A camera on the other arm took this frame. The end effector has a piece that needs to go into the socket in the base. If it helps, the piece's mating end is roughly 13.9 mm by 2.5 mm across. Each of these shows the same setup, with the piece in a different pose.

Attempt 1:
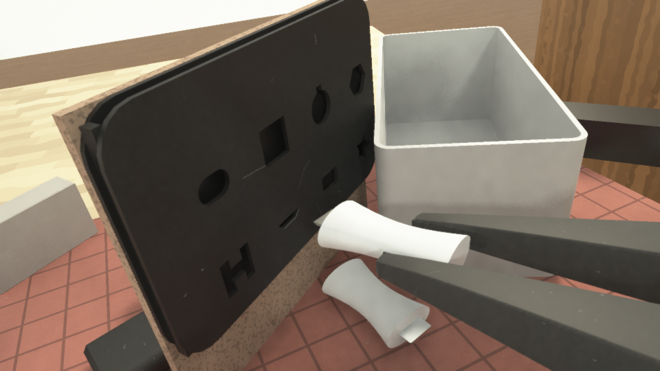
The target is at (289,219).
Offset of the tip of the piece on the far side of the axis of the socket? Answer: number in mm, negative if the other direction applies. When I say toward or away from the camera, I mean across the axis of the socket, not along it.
-12
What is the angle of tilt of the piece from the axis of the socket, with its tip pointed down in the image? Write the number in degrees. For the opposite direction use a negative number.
-3
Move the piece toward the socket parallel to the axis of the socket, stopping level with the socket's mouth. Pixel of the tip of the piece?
(277,205)
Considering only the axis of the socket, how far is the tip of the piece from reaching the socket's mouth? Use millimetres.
22 mm

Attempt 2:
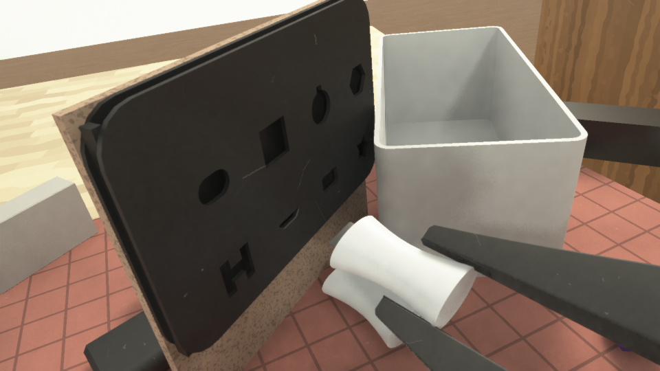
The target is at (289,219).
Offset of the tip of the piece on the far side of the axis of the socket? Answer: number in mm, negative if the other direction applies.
0
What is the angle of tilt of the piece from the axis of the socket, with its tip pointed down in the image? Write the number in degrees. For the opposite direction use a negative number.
-10
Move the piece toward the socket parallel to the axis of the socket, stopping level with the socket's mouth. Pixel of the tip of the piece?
(289,219)
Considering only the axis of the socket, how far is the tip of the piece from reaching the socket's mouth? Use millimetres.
25 mm

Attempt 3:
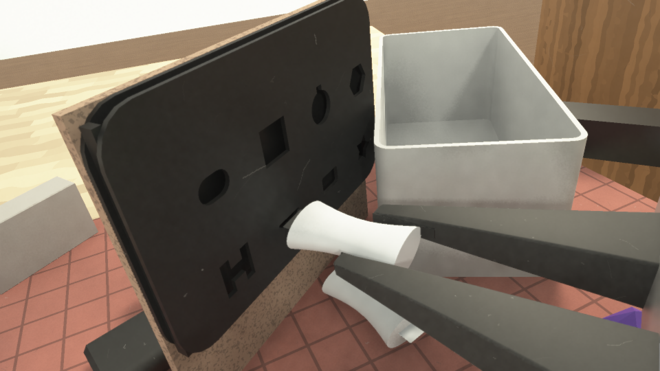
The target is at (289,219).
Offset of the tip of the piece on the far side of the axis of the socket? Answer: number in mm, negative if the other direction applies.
0
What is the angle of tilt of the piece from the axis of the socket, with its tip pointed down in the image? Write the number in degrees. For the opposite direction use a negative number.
0
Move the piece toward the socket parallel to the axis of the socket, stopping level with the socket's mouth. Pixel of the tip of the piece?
(289,219)
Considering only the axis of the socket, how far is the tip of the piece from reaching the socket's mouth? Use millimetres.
1 mm

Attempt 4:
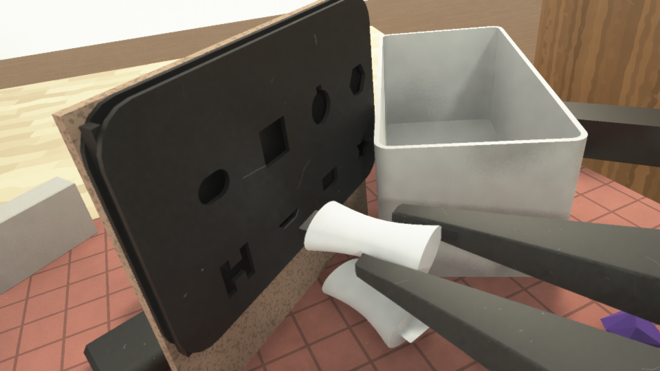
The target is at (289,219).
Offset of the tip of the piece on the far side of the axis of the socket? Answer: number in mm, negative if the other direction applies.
-1
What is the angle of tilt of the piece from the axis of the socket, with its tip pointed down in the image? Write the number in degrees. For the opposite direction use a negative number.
1
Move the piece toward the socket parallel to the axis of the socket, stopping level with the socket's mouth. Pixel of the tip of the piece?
(289,216)
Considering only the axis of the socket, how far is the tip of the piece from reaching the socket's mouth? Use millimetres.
9 mm

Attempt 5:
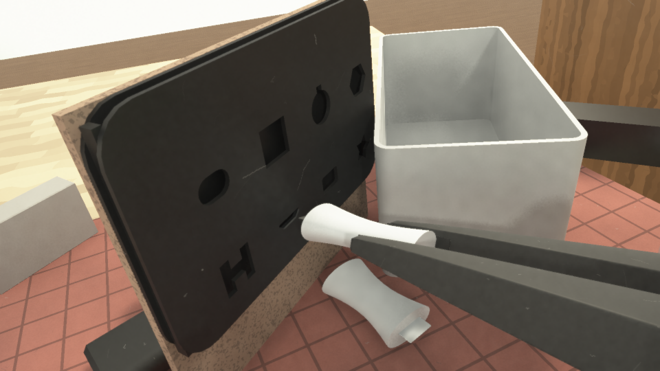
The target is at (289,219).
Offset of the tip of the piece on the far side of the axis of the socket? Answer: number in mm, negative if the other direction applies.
2
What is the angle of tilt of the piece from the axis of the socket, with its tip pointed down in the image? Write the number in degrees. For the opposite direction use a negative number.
-1
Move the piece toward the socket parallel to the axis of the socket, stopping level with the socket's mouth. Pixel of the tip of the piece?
(294,214)
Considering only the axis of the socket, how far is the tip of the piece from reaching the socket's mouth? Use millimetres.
7 mm

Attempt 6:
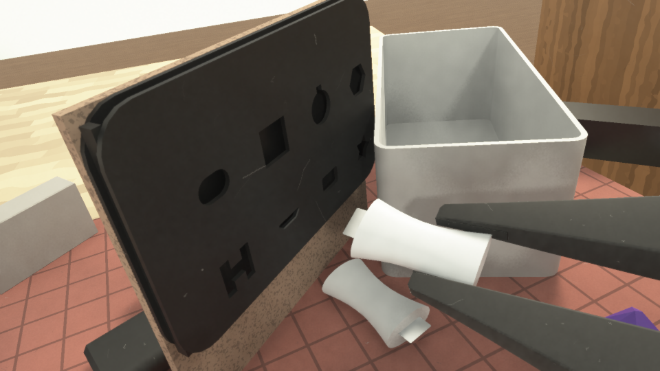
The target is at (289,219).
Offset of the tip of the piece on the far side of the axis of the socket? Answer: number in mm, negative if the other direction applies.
2
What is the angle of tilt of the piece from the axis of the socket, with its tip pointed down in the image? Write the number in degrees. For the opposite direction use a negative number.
-3
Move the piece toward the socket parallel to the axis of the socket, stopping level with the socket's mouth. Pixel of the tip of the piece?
(295,207)
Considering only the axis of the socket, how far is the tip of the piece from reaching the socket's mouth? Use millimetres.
27 mm

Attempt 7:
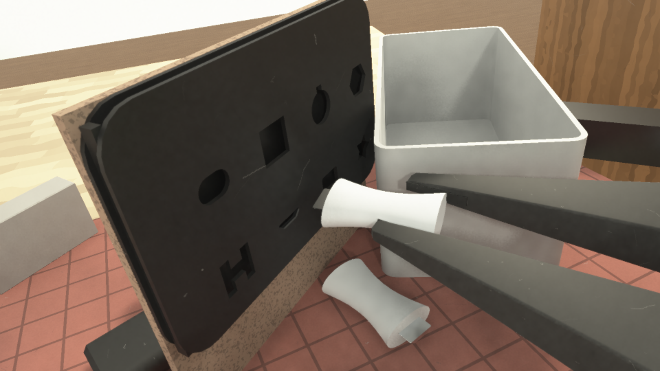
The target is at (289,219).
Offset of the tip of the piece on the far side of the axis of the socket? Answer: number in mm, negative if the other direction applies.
8
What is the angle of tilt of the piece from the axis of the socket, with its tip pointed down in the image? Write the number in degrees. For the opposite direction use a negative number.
5
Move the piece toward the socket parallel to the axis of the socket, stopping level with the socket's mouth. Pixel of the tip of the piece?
(305,196)
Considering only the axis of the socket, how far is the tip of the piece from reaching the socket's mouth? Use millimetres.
7 mm

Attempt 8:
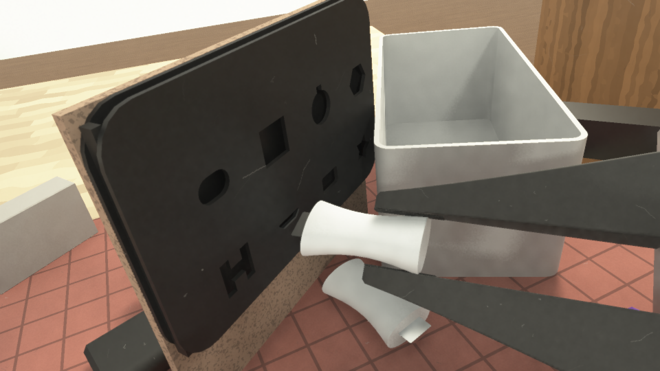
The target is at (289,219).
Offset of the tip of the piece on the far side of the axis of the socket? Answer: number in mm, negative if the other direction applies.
-3
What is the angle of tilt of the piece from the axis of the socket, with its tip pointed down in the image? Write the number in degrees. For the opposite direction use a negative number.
7
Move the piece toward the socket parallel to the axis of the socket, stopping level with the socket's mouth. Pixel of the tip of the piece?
(285,221)
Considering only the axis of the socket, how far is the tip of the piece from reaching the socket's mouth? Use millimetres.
6 mm
